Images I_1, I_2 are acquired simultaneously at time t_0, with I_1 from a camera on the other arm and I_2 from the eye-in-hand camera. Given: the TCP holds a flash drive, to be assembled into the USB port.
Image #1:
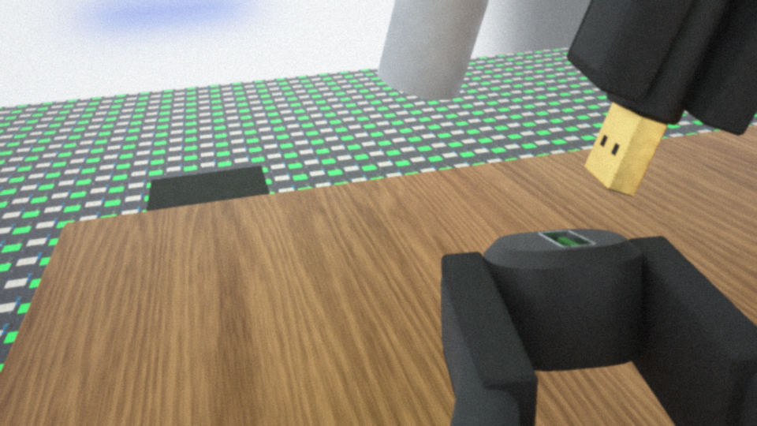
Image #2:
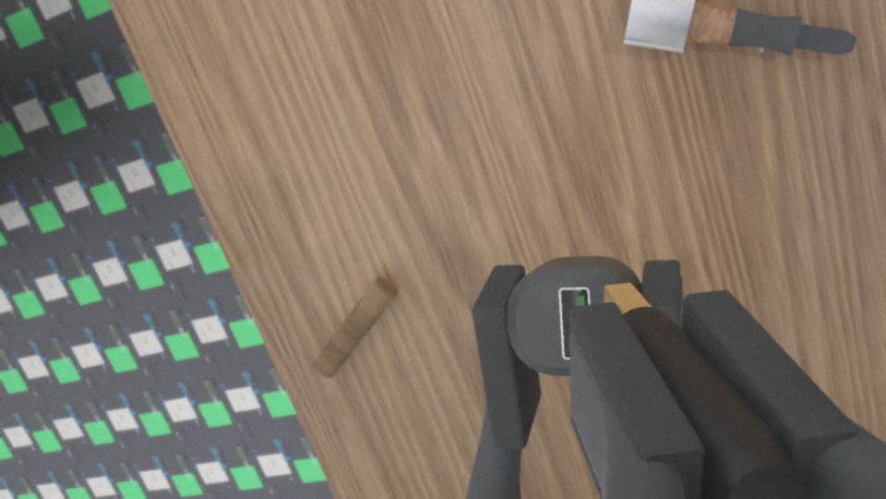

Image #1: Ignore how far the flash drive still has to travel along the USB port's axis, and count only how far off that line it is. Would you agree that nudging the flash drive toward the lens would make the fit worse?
No

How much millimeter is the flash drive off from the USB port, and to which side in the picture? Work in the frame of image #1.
7 mm to the right

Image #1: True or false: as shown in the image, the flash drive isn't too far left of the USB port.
True

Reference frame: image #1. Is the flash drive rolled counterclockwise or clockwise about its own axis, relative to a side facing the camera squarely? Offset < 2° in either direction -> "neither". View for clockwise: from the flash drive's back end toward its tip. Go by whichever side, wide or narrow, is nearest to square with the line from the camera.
counterclockwise

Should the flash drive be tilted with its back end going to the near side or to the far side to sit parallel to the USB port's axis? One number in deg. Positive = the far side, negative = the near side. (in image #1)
+5

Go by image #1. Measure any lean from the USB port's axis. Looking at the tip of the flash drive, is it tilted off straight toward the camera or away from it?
Away

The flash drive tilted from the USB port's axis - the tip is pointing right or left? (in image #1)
left

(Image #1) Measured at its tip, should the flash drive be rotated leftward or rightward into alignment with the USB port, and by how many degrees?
Rightward, 24°
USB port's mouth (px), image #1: (565,238)
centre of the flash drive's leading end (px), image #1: (607,181)
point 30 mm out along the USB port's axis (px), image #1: (558,45)
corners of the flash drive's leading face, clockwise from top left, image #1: (583,167), (607,174), (634,197), (607,189)
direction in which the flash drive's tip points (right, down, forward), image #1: [-0.30, 0.89, 0.33]
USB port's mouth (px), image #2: (575,323)
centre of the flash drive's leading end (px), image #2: (617,317)
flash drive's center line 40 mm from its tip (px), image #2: (720,458)
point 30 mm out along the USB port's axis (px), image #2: (544,368)
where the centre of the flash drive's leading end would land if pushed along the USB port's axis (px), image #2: (622,308)
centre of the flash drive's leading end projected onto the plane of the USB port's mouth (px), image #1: (608,231)
